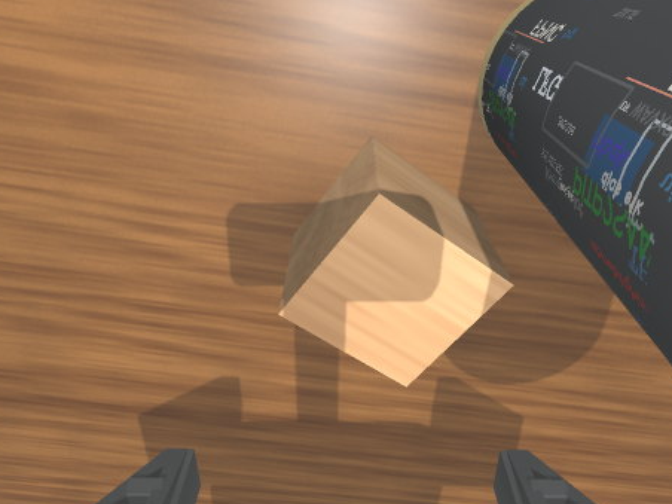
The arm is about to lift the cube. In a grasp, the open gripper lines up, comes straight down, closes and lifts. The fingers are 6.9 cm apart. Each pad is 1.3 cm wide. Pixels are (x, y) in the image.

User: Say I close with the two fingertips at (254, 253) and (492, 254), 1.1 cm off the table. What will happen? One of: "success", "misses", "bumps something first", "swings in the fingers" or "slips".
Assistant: success
